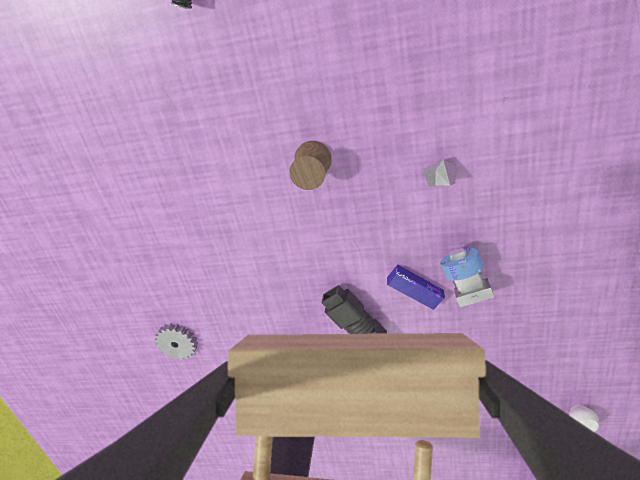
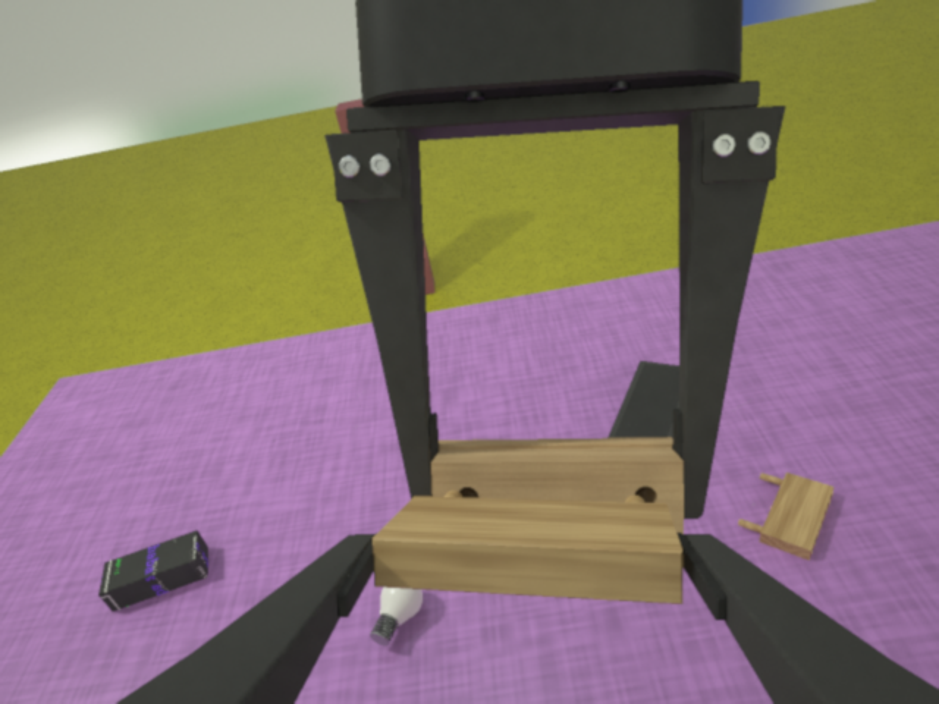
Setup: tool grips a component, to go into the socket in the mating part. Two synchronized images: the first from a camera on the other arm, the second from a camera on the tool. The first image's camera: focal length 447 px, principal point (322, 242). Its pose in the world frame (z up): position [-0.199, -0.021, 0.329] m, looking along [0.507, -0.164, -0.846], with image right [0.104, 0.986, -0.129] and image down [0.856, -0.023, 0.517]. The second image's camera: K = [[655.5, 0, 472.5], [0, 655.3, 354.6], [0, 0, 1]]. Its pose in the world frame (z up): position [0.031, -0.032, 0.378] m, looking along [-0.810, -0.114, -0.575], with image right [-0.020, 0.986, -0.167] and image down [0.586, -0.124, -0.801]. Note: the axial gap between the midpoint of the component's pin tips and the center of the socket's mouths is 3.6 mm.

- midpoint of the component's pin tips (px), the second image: (542, 501)
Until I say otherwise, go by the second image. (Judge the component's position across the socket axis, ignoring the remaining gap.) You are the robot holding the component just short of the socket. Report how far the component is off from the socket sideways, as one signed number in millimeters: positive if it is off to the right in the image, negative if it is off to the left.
-4 mm
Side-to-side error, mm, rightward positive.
-4 mm
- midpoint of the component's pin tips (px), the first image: (343, 435)
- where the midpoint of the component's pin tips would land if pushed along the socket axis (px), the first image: (343, 423)
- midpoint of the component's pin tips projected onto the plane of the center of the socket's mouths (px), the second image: (542, 497)
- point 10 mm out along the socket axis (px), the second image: (556, 509)
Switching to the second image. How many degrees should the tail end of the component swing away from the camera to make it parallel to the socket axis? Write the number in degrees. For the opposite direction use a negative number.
0
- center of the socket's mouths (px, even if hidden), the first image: (355, 423)
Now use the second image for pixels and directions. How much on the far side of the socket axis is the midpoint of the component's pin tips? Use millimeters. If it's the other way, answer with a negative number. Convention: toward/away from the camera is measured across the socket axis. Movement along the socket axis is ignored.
0
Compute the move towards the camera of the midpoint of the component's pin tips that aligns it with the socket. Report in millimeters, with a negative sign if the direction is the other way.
0
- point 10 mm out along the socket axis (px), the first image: (356, 458)
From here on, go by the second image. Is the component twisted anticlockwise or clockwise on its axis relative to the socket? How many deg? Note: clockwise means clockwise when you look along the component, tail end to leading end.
0 deg
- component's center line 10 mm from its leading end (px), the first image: (341, 470)
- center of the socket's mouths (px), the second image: (555, 497)
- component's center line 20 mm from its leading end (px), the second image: (534, 526)
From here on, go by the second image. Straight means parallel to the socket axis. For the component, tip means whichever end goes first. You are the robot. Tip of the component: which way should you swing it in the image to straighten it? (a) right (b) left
b
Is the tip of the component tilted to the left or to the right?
The tip is tilted to the right.
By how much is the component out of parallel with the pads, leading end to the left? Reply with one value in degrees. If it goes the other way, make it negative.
-7
